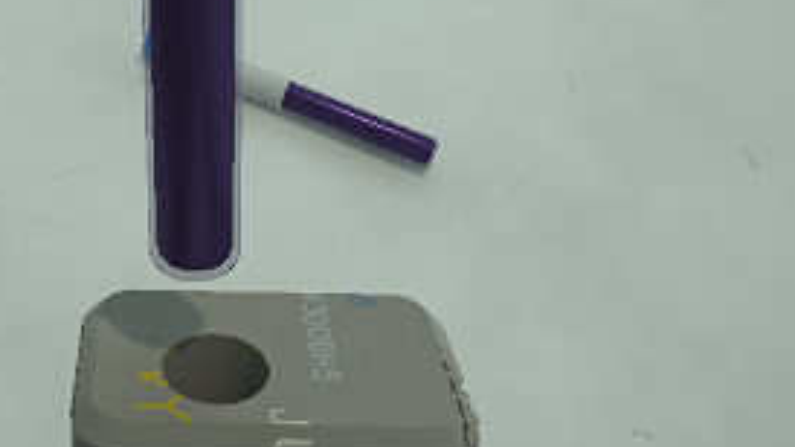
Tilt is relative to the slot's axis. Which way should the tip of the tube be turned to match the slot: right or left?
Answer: Left
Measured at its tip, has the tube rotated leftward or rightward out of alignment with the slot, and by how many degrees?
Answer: Rightward, 1.8°
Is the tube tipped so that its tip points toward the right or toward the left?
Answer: Its tip points toward the right.
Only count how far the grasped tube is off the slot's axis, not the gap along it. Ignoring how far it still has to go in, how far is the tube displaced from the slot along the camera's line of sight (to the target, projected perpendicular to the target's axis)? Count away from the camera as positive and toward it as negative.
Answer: +2.8 mm
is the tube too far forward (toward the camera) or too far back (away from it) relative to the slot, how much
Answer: too far back, 2.8 mm
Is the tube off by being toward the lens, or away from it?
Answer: Away from the lens, 2.8 mm.
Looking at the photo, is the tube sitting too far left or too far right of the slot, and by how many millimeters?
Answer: Too far left, 2.2 mm
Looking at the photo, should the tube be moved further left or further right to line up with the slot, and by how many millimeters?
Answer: Further right, 2.2 mm
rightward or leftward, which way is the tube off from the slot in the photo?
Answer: leftward
